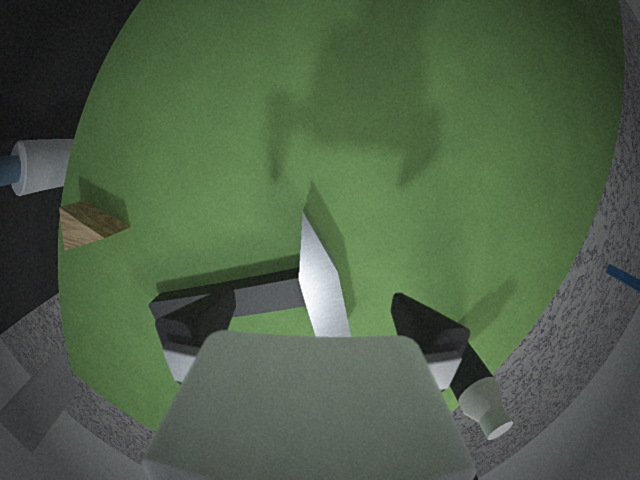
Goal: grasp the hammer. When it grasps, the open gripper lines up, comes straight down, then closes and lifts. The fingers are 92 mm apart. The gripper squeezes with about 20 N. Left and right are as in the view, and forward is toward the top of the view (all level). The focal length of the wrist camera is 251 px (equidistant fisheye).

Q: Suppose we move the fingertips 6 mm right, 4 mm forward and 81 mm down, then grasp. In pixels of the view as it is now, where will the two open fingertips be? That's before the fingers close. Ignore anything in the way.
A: (268, 247) and (373, 250)

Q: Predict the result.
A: It swings in the fingers, since they grip too far from its center of mass.

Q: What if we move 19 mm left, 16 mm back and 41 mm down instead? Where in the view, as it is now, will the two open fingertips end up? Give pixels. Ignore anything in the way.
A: (230, 288) and (350, 294)

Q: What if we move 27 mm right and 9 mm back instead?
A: (282, 311) and (430, 311)

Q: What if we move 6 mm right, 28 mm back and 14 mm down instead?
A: (255, 323) and (389, 326)

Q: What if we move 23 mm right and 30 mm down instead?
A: (280, 277) and (411, 279)
